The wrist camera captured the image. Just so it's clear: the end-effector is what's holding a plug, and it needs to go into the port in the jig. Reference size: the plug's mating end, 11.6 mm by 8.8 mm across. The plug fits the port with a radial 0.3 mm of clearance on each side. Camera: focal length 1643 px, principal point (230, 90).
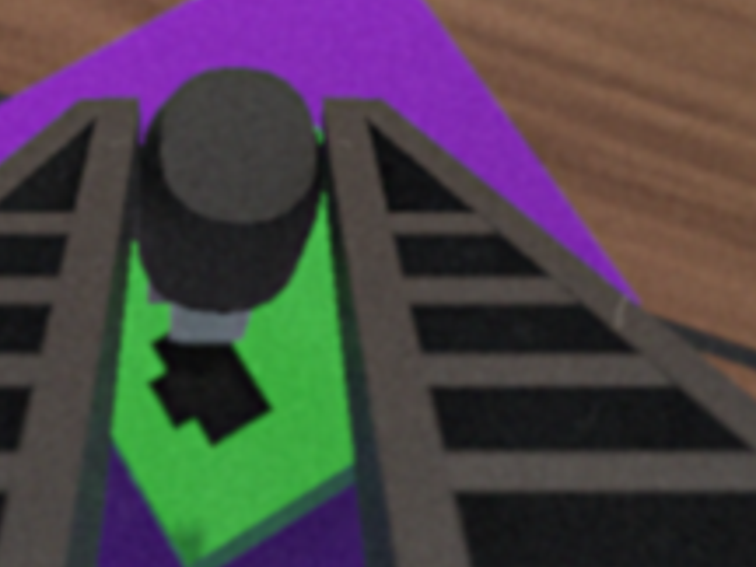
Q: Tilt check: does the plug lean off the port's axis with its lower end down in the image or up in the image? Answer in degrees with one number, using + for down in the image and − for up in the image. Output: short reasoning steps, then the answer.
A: Lower end at (206, 280)
30 mm back along its center line: (233, 165)
If it were straight, that would be at (199, 177)
The difference has a component of 12.4 px up in the image
At about 12.46 px/mm, that's 12.4 / 12.46 = 1.0 mm
Its back end leans asin(1.0 / 30) = 2° that way, so its lower end points down in the image
Answer: 2
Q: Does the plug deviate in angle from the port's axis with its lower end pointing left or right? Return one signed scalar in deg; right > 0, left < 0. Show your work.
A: Lower end at (206, 280)
30 mm back along its center line: (233, 165)
If it were straight, that would be at (199, 177)
The difference has a component of 33.5 px right
At about 13.14 px/mm, that's 33.5 / 13.14 = 2.5 mm
Its back end leans asin(2.5 / 30) = 5° that way, so its lower end points left
Answer: -5
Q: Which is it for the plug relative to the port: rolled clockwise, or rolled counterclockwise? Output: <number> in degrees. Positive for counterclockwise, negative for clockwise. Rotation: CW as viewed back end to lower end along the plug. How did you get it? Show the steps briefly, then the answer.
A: Across its lower end, its midline runs from (158, 279) to (253, 281)
Matched to the port, that would run from (165, 303) to (246, 257)
So it's rolled about 31° clockwise
Answer: -31
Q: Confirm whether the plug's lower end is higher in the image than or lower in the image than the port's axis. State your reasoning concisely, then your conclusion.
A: Lower end at (206, 280), port at (211, 376)
Gap along the axis ≈ 13.3 mm
Pushed straight in, it lands at (208, 315)
Its miss has a component of 61.2 px up in the image
Scale that way ≈ 9.89 px/mm
Offset = 61.2 / 9.89 = 6.2 mm
Answer: Higher
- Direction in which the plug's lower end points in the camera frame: [-0.08, 0.40, 0.91]
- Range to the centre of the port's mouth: 16.5 cm
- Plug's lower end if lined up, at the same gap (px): (209, 346)
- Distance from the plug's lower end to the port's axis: 6.2 mm
